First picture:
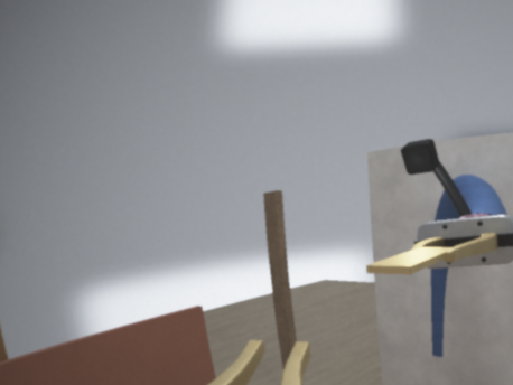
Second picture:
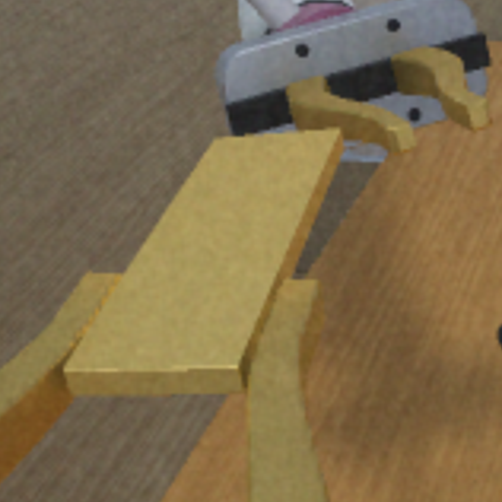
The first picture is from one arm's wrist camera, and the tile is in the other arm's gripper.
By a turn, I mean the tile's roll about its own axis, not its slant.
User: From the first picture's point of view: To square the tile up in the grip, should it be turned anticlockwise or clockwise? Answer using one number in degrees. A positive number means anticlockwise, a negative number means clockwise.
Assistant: +5.0

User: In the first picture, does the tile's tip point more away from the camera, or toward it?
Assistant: Toward

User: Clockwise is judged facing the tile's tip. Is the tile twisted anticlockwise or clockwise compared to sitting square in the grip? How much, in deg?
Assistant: 5.0° clockwise

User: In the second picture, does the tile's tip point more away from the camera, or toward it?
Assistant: Away

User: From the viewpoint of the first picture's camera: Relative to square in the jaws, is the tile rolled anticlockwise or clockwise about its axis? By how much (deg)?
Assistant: 5.0° clockwise
